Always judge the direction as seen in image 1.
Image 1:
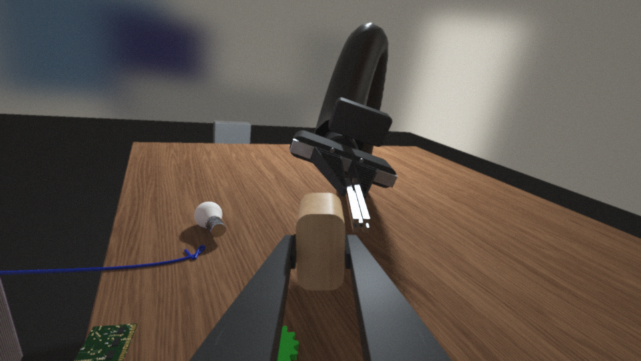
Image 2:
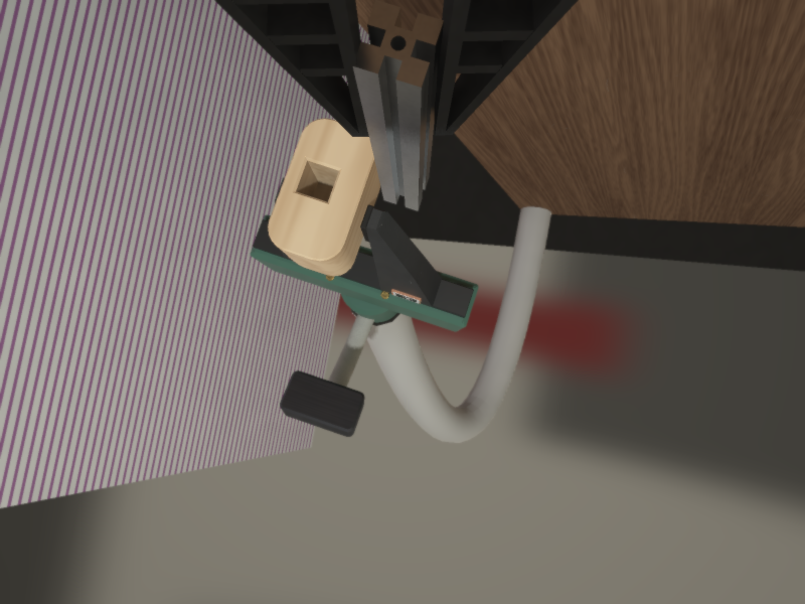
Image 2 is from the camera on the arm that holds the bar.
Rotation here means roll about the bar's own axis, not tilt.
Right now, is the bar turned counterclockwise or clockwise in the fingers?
counterclockwise
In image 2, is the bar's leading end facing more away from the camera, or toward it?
away
